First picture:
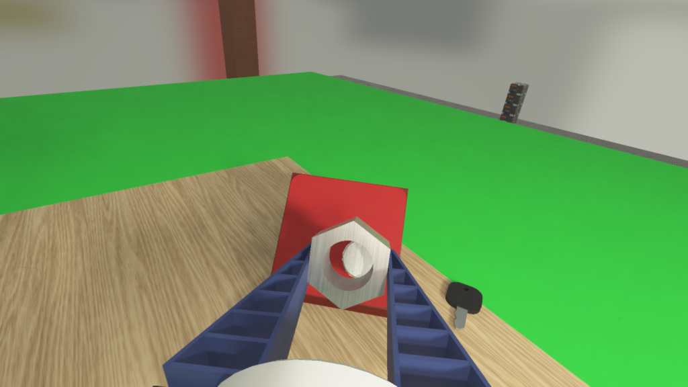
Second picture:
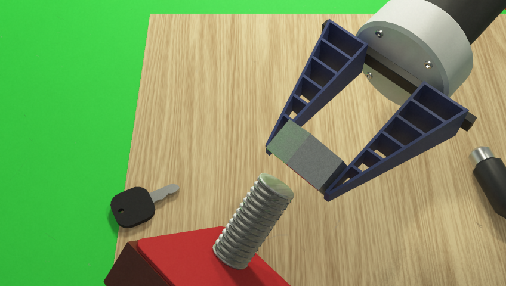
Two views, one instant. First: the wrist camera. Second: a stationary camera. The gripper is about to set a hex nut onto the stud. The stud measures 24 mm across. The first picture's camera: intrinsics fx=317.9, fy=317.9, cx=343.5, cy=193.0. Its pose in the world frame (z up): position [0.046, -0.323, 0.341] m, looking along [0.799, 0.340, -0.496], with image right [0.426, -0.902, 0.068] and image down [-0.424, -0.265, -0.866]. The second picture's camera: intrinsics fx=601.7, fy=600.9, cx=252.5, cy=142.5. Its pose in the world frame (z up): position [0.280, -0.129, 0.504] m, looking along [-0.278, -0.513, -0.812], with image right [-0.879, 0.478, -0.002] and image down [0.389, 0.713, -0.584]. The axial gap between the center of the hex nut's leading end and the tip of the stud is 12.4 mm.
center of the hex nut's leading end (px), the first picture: (351, 256)
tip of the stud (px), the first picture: (362, 258)
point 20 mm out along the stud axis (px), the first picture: (361, 257)
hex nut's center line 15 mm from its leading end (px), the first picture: (348, 262)
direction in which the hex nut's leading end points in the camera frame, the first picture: [0.11, -0.04, 0.99]
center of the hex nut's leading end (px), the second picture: (296, 173)
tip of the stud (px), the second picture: (277, 184)
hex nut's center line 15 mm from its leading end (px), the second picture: (313, 152)
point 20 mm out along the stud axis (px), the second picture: (296, 156)
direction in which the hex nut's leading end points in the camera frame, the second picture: [-0.64, 0.77, 0.00]
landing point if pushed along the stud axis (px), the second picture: (284, 191)
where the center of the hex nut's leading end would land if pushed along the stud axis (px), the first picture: (352, 257)

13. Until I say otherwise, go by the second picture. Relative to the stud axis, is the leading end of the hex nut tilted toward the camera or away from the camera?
toward

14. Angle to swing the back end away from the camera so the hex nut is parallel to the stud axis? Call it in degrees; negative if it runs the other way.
-15

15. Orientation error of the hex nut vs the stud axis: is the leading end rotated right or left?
left

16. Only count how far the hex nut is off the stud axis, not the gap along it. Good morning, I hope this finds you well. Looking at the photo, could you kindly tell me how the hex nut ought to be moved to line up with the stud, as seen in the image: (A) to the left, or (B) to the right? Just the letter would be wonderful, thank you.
A

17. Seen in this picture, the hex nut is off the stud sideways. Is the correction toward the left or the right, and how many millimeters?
Toward the left, 5.2 mm

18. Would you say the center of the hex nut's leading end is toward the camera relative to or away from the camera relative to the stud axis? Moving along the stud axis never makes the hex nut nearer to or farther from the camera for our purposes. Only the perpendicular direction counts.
toward

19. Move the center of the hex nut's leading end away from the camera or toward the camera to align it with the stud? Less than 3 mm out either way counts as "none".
none

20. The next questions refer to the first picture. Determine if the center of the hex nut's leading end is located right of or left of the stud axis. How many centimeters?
left, 0.55 cm

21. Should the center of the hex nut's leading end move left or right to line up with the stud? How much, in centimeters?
right, 0.55 cm
